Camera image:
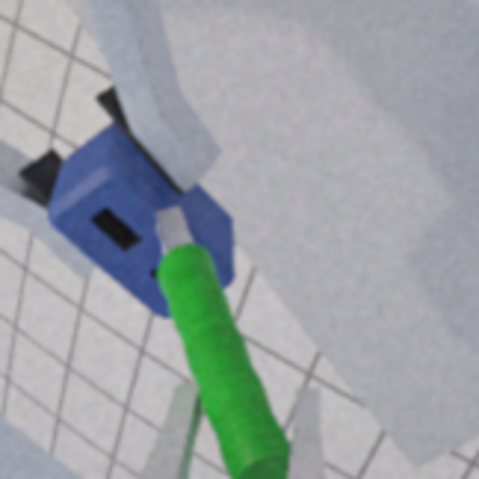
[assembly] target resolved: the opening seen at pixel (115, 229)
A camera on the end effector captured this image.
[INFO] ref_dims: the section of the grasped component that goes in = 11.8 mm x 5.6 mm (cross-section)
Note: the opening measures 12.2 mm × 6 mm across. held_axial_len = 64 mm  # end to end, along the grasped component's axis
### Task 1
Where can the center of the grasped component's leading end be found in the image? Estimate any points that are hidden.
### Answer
(170, 227)
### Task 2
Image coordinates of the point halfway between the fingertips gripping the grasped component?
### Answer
(249, 392)
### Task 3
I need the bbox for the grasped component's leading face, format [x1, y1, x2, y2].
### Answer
[154, 206, 184, 248]
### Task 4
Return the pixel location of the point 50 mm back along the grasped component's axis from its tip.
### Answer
(239, 411)
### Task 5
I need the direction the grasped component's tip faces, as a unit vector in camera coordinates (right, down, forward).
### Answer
[-0.40, -0.57, 0.71]
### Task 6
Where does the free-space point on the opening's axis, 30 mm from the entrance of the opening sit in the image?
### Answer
(100, 324)
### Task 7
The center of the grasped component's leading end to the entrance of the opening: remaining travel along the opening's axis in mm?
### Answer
2.0 mm
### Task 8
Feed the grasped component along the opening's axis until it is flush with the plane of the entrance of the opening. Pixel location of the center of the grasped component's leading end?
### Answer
(170, 222)
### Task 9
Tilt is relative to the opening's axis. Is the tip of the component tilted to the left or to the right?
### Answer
The tip is tilted to the left.
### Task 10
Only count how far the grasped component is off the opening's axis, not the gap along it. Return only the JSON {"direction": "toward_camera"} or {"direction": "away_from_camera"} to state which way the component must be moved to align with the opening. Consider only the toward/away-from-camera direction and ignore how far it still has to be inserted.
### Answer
{"direction": "away_from_camera"}
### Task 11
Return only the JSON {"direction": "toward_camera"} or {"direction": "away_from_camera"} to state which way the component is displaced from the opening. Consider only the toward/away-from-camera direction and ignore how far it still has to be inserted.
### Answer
{"direction": "toward_camera"}
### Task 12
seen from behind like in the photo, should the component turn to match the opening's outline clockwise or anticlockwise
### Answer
anticlockwise
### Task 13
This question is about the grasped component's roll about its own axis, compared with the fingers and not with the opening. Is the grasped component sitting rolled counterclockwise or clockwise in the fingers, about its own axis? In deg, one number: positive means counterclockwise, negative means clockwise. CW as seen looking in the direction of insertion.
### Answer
-2
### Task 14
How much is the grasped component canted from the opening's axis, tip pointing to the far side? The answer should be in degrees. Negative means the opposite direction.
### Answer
-2
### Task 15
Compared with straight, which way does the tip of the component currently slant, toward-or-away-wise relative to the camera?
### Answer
Toward the camera
